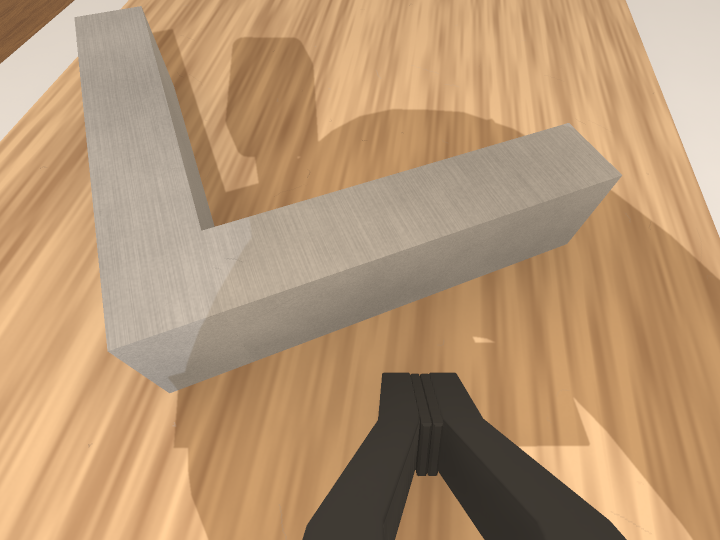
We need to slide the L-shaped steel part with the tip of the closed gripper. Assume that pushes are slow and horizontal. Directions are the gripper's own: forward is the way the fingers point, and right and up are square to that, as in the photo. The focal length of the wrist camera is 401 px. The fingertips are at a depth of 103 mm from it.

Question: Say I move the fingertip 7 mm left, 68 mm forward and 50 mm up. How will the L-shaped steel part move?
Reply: It slides, and turns counterclockwise by about 30° (seen from above).

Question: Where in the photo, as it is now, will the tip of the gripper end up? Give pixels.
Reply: (379, 163)

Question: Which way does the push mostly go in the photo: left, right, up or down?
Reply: up

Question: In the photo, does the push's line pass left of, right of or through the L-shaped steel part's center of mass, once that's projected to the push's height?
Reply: Right of it

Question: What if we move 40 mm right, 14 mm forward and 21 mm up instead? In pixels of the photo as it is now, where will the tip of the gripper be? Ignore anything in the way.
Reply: (560, 298)
